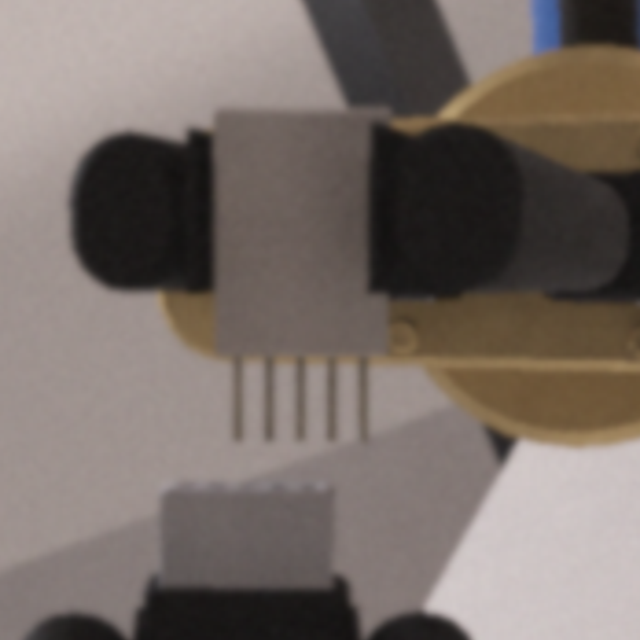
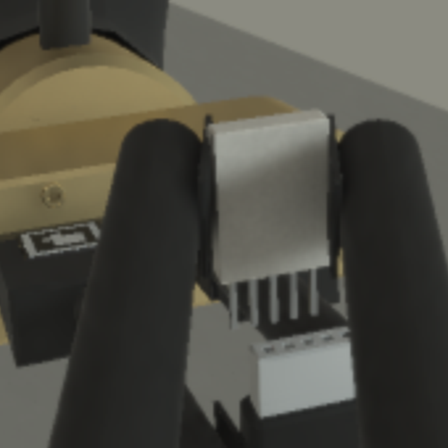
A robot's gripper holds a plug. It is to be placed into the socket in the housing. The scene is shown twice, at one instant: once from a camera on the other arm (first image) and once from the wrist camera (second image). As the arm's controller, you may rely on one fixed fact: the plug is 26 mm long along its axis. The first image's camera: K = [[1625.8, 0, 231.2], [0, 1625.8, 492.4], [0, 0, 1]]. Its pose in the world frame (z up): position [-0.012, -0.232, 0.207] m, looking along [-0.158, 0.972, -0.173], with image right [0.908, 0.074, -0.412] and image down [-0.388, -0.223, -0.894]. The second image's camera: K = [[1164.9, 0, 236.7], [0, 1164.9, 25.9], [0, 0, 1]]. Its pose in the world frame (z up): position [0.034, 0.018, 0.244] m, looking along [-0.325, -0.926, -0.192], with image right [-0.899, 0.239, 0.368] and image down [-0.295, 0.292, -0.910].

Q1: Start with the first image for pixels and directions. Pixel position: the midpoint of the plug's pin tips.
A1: [299, 440]
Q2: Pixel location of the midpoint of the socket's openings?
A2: [247, 486]
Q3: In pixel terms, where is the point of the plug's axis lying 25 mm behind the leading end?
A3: [302, 126]
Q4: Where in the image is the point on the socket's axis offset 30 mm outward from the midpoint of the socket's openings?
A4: [248, 111]
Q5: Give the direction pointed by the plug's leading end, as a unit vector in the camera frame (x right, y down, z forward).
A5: [0.00, 0.97, 0.22]
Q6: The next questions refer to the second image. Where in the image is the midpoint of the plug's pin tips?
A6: [274, 320]
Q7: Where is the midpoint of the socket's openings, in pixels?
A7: [307, 341]
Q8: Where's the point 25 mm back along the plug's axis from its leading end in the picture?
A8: [268, 132]
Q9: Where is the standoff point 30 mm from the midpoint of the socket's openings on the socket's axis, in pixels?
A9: [303, 118]
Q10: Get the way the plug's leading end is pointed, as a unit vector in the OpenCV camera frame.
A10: [0.04, 0.95, 0.31]
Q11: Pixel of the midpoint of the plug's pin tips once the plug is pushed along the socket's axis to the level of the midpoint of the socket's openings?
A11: [274, 347]
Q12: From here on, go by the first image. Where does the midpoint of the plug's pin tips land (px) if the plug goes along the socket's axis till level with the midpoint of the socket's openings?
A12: [299, 486]
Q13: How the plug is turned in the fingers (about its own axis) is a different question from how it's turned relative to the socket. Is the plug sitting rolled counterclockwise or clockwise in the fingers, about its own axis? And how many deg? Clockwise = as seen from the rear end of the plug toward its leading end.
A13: Counterclockwise, 17 degrees
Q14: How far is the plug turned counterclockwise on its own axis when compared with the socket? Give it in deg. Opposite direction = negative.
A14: 0
